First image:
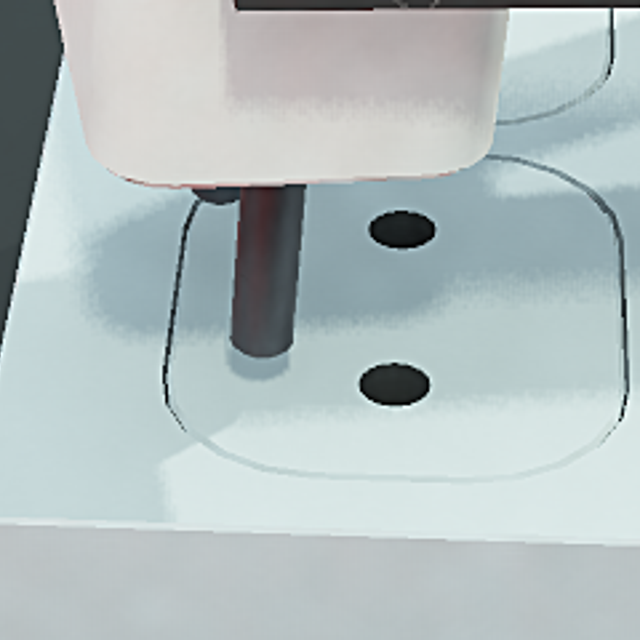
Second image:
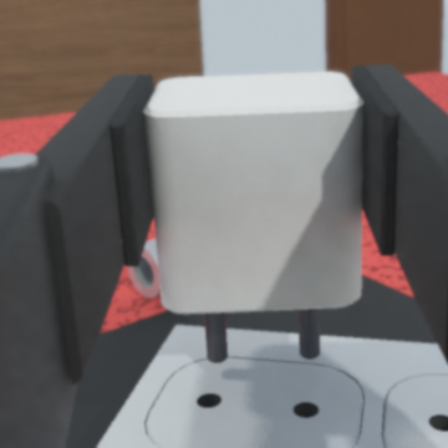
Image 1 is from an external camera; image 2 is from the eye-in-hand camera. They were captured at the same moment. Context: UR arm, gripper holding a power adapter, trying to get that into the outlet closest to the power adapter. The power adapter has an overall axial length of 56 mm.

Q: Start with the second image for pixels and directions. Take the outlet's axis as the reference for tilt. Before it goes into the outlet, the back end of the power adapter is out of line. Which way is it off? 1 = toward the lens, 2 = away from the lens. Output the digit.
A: 1
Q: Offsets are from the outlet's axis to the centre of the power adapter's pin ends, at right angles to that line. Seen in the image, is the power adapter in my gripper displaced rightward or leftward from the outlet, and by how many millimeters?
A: Rightward, 2 mm
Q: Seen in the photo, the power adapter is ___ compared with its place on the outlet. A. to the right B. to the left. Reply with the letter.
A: A
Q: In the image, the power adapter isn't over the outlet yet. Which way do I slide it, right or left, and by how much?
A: Left, 2 mm
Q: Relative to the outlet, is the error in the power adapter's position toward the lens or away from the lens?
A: Away from the lens
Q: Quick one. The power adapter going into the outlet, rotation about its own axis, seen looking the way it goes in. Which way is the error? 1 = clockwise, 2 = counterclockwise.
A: 2
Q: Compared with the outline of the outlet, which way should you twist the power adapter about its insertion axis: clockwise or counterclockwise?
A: Twist it clockwise.
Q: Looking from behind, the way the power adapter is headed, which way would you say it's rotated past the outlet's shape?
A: Counterclockwise.
